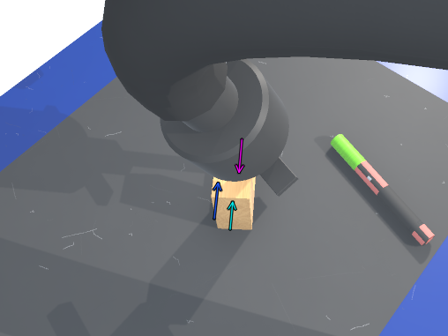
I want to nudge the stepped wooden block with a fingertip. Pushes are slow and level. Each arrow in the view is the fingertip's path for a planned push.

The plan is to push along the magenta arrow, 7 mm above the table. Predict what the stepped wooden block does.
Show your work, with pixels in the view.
The push goes from (241, 139) to (239, 172).
In the view, it goes mostly down.
The center of mass is at (235, 193). Projected to the push's height, it's at (236, 203).
The push's line passes through the center of mass.
Pushing down, through the center of mass, slides it with almost no turn.
Answer: It slides along with almost no turn.
